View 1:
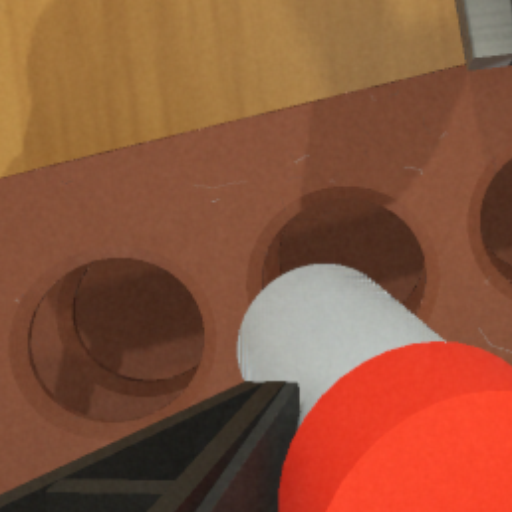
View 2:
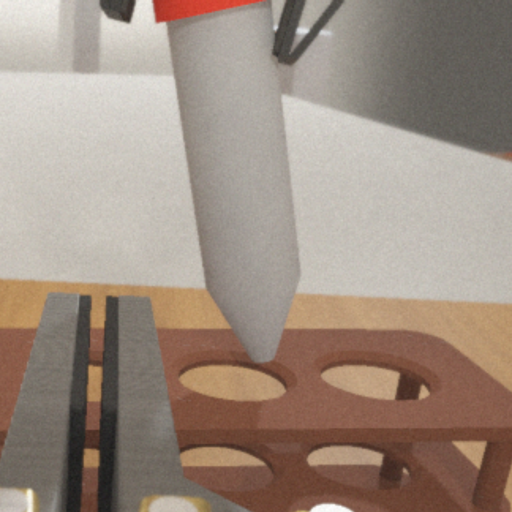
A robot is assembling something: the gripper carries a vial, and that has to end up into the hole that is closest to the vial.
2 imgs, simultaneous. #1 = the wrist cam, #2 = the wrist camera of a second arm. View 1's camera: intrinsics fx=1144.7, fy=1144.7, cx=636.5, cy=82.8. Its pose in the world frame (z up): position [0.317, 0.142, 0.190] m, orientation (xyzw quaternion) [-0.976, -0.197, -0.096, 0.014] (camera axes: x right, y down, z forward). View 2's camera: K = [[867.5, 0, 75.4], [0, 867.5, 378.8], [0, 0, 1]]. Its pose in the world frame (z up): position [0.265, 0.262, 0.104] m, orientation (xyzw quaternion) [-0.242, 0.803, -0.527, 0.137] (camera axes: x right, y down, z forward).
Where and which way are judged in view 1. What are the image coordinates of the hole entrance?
[344, 279]
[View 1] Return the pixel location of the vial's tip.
[298, 313]
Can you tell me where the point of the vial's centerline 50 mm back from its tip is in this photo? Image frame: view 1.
[384, 428]
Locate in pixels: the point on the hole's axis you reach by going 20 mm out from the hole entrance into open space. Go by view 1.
[334, 311]
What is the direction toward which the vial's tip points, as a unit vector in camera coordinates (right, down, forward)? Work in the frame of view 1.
[-0.42, -0.02, 0.91]
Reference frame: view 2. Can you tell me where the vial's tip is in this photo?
[263, 358]
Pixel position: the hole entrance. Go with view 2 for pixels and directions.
[233, 373]
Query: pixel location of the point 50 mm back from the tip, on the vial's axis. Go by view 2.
[228, 95]
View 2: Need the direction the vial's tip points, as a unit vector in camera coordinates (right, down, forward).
[0.20, 0.91, 0.36]
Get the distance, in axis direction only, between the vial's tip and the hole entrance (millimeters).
2.3 mm
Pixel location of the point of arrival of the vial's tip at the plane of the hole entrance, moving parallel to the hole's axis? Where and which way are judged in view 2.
[261, 369]
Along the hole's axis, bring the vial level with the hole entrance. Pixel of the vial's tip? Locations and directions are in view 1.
[300, 309]
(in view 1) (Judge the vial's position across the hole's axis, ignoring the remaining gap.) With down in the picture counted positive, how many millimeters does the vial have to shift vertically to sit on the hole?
-3.7 mm
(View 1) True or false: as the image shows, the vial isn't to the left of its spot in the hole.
False
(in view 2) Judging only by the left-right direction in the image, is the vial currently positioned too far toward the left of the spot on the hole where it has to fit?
No
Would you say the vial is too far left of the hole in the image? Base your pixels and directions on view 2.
No
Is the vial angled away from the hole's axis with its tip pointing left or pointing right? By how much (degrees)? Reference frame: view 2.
Right, 14 degrees
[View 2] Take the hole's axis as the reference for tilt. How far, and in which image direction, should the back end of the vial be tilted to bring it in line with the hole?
14° to the right
